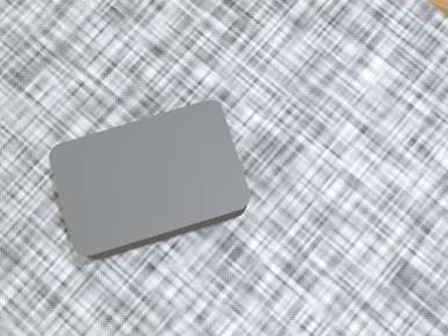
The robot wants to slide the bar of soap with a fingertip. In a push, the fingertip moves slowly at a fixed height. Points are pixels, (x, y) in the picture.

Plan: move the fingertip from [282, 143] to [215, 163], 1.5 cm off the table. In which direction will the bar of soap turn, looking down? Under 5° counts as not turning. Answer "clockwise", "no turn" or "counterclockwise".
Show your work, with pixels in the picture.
In the picture, it goes mostly left.
The center of mass is at [151, 181].
The push's line passes through the center of mass.
Pushing left, through the center of mass, slides it with almost no turn.
Answer: no turn
